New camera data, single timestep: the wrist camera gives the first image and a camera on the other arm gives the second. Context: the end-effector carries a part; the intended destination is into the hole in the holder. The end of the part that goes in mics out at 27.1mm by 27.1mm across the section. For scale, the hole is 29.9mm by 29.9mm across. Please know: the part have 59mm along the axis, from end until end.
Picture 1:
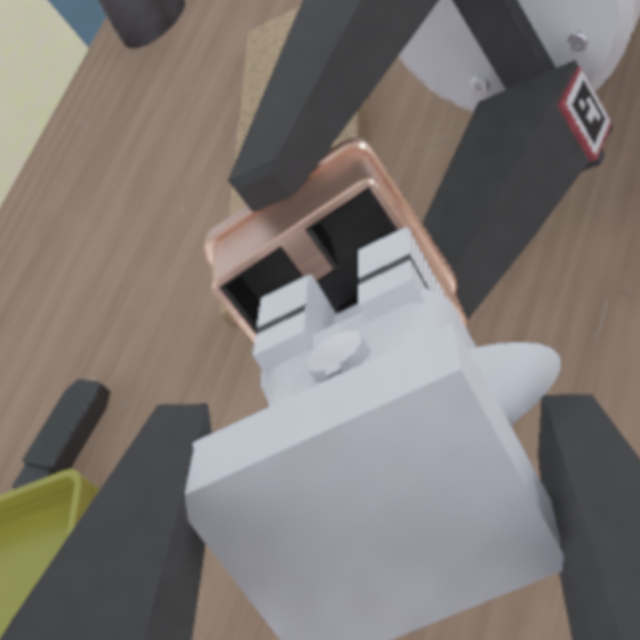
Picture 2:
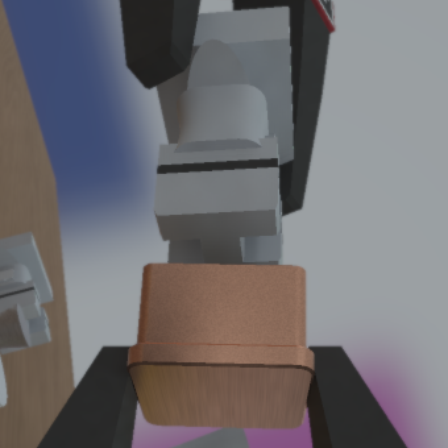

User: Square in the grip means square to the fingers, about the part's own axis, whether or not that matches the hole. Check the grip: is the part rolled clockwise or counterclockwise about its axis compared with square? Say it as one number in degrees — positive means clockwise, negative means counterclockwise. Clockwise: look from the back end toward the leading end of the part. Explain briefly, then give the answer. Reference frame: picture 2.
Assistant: Across its leading end, its midline runs from (166, 253) to (277, 248)
Square in the fingers, that would run from (176, 268) to (270, 231)
So it's rolled about 26° counterclockwise
Answer: -26
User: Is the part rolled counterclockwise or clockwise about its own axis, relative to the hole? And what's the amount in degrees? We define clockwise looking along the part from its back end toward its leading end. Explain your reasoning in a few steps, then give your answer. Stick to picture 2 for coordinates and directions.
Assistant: Across its leading end, its midline runs from (166, 253) to (277, 248)
Matched to the hole, that would run from (166, 250) to (277, 251)
So it's rolled about 5° clockwise
Answer: 5° clockwise
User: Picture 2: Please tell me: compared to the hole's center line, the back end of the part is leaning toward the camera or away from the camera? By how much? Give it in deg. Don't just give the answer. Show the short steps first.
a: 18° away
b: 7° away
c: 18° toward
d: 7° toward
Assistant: Leading end at (221, 251)
50 mm back along its center line: (226, 101)
If it were straight, that would be at (228, 82)
The difference has a component of 18.4 px away from the camera
At about 2.81 px/mm, that's 18.4 / 2.81 = 6.5 mm
Its back end leans asin(6.5 / 50) = 7° that way, so its leading end points toward the camera
Answer: b
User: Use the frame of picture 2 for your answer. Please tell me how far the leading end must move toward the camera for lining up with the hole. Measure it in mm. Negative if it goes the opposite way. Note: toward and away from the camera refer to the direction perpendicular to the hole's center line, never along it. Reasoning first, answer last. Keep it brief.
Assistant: Picture 2: leading end at (221, 251), hole at (225, 302)
Picture 1: leading end at (371, 324), hole at (343, 307)
Let g be the gap along the axis, d the offset away from picture 2's camera, and s the offset to the right in picture 2
s ≈ -1.3 mm
In picture 2 it looks 11.7 mm out along the axis: 0.88 g - 0.47 d = 11.7
In picture 1 it looks 4.0 mm across the axis (right is positive): -0.92 d - 0.39 s = 4.0
Solving: g = 11.3 mm, d = -3.8 mm
Answer: -3.8
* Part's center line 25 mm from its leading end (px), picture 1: (373, 400)
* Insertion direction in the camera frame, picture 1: [-0.14, -0.48, 0.86]
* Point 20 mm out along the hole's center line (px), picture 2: (228, 228)
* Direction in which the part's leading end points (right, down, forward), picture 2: [-0.03, 0.87, -0.50]
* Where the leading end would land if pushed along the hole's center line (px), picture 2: (220, 294)
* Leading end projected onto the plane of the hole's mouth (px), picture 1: (364, 300)
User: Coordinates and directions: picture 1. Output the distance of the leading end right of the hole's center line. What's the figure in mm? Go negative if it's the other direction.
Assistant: 4.0
